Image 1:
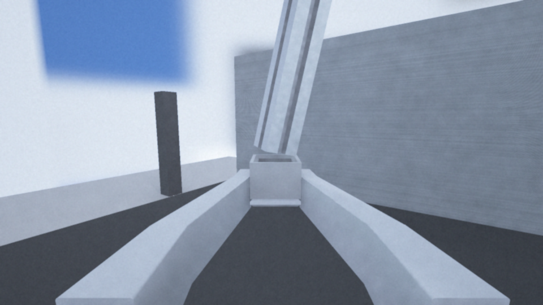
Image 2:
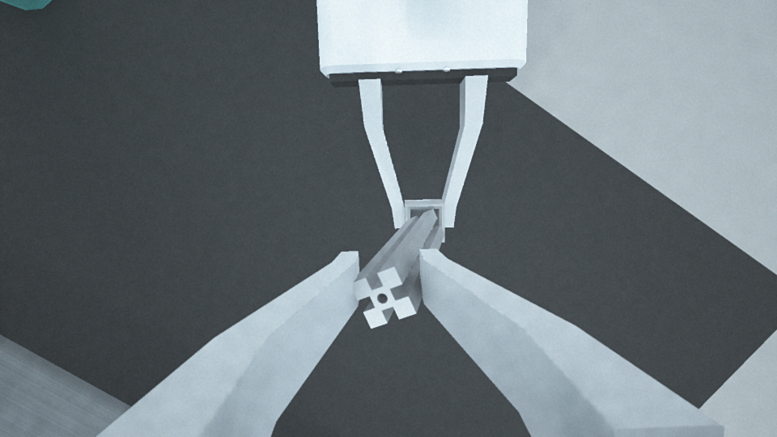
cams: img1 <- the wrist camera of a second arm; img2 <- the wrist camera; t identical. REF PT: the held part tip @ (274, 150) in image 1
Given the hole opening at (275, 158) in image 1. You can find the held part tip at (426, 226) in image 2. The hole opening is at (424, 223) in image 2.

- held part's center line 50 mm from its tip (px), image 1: (292, 68)
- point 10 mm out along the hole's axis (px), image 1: (275, 141)
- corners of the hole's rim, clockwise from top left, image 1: (258, 155), (291, 155), (293, 161), (256, 161)
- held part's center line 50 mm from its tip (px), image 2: (414, 245)
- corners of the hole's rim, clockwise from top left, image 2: (410, 209), (439, 209), (439, 237), (410, 237)
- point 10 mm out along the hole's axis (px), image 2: (425, 226)
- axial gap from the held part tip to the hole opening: 5 mm
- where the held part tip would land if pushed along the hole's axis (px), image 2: (425, 225)
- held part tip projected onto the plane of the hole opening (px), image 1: (274, 157)
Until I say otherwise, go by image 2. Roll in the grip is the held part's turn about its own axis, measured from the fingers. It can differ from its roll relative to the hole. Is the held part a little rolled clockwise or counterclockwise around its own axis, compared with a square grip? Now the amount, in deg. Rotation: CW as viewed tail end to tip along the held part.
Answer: counterclockwise, 24°
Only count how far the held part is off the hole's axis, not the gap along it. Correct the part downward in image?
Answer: No
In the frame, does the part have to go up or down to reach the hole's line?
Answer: It has to go up in the frame.
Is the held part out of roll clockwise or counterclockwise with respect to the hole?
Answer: counterclockwise
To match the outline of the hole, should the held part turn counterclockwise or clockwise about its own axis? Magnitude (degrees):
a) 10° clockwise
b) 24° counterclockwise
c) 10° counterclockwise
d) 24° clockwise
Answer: d
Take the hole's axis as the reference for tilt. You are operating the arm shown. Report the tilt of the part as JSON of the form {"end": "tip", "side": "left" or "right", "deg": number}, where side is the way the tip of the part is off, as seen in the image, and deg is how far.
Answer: {"end": "tip", "side": "right", "deg": 12}
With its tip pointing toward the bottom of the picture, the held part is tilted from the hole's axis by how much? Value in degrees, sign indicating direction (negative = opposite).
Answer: -1
